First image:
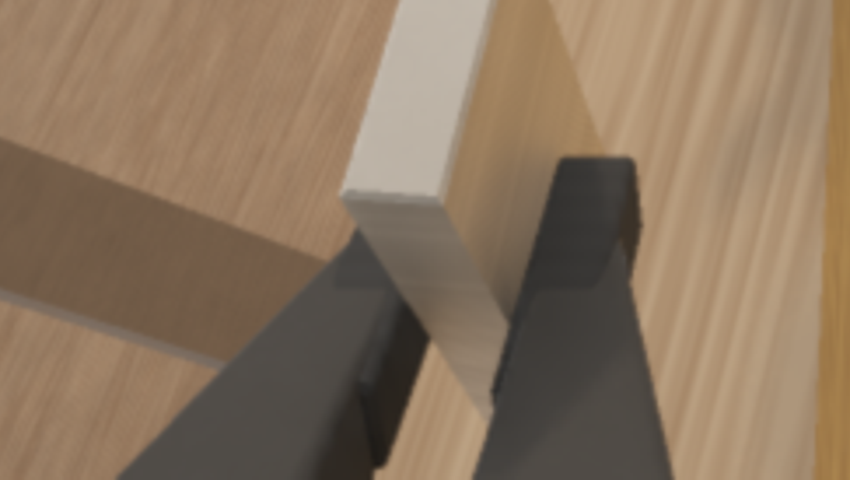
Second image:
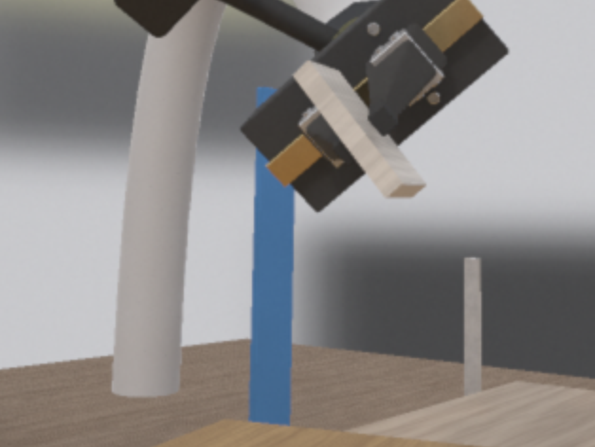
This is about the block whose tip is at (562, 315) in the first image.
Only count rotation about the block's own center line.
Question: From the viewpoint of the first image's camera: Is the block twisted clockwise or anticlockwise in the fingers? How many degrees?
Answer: 5° clockwise
